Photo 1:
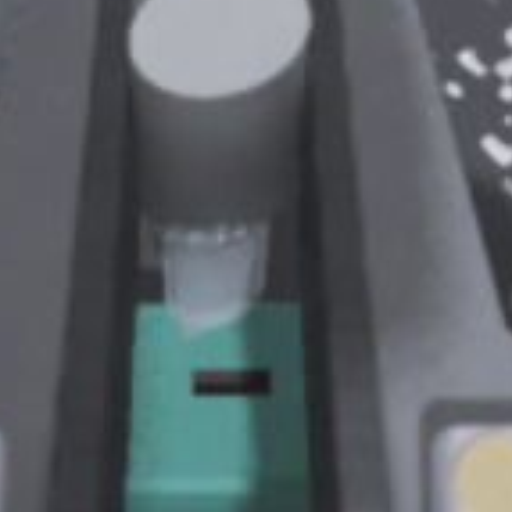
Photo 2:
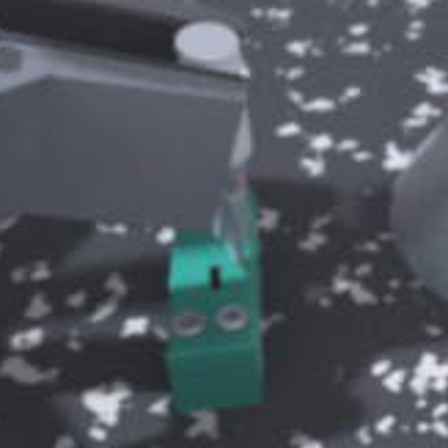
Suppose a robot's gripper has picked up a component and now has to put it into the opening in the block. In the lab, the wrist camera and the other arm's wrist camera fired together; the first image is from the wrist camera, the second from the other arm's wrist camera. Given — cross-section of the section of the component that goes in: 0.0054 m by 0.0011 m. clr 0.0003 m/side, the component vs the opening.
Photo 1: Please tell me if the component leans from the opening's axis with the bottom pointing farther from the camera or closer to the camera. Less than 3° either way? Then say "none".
none

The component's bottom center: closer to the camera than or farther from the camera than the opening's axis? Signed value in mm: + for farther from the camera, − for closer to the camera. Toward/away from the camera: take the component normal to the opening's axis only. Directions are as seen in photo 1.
4

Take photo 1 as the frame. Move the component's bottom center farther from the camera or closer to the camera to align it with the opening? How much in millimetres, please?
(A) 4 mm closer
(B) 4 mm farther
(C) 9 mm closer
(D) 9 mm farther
A

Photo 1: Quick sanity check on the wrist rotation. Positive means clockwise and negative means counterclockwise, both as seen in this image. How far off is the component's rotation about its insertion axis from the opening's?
-20°

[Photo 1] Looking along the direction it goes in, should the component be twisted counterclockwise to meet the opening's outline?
No.

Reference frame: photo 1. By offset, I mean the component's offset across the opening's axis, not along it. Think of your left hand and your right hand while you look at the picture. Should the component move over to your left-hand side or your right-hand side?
It should move over to the right-hand side.

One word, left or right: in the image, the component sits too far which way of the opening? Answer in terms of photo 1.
left

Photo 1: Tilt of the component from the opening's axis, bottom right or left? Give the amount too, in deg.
left, 1°

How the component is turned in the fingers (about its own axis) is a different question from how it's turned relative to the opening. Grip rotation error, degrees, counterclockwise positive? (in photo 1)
+20°

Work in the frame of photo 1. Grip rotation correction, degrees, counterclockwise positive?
-20°
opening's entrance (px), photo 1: [231, 381]
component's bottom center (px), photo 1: [214, 321]
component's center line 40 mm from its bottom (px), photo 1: [219, 41]
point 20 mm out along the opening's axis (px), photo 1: [232, 261]
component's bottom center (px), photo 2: [236, 260]
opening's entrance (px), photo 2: [215, 277]
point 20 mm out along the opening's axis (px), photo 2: [200, 177]
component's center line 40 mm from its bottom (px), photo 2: [208, 50]
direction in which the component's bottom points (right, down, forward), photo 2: [-0.01, 0.85, 0.53]
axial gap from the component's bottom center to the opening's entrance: 2 mm
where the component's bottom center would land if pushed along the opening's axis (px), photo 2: [238, 269]
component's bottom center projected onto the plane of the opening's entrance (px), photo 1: [214, 331]
